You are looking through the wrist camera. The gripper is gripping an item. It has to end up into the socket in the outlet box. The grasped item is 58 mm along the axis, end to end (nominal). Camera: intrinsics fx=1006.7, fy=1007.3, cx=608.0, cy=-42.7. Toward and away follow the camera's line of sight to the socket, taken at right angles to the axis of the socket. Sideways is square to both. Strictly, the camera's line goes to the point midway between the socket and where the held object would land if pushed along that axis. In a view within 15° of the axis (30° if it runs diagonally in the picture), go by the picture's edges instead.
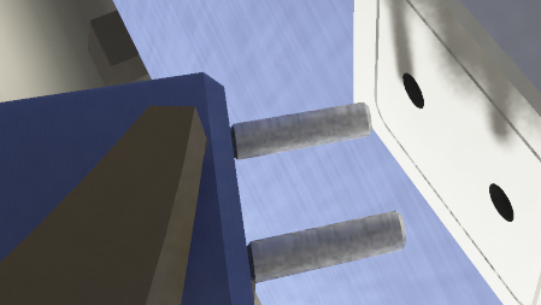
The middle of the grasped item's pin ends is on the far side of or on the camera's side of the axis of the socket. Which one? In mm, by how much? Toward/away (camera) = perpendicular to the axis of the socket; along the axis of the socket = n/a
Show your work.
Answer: Tip at [385, 170], socket at [455, 144]
Gap along the axis ≈ 7.9 mm
Pushed straight in, it lands at [441, 140]
Its miss has a component of 11.0 px away from the camera
Scale that way ≈ 2.97 px/mm
Offset = 11.0 / 2.97 = 3.7 mm
Answer: Far side, 3.7 mm
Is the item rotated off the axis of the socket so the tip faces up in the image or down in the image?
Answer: Down
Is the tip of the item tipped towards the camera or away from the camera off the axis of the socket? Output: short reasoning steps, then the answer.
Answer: If it were straight, the item would be seen about 73° from end-on
It's seen about 82° from end-on
Its back end leans 82 - 73 = 9° away from the camera, so its tip points towards the camera
Answer: Towards
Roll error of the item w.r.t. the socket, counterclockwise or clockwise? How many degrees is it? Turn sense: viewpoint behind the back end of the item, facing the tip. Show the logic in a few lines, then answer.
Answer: Across its tip, its midline runs from [366, 107] to [407, 243]
Matched to the socket, that would run from [366, 94] to [406, 256]
So it's rolled about 12° counterclockwise
Answer: Counterclockwise, 12°
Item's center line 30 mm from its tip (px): [107, 225]
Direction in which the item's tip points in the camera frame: [0.92, -0.12, 0.38]
